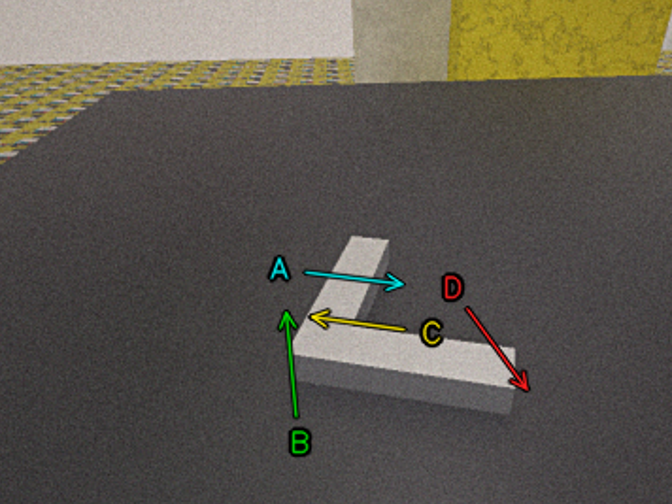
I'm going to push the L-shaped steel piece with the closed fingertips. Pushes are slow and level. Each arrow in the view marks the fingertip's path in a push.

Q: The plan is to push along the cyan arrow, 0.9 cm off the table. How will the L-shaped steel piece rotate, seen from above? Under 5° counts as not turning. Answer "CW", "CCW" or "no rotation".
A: CW
